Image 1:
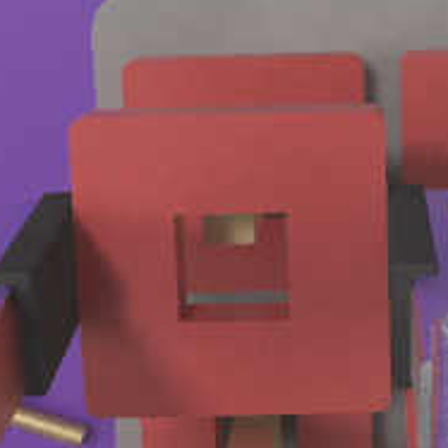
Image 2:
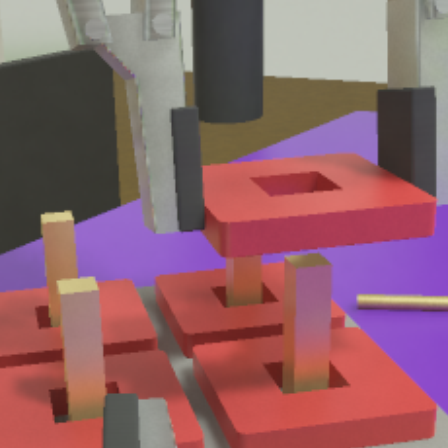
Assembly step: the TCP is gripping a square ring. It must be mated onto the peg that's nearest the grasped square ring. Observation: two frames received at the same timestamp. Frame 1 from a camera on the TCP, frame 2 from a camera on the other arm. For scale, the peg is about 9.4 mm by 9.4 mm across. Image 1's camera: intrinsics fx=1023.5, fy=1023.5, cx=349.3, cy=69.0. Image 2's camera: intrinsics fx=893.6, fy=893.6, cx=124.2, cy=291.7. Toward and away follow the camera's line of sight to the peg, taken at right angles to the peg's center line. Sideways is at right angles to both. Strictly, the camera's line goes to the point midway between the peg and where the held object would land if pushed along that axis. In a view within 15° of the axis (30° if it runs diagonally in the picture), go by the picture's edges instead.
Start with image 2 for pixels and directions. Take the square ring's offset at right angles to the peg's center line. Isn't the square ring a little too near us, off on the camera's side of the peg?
No
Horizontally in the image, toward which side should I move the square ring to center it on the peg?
The right.
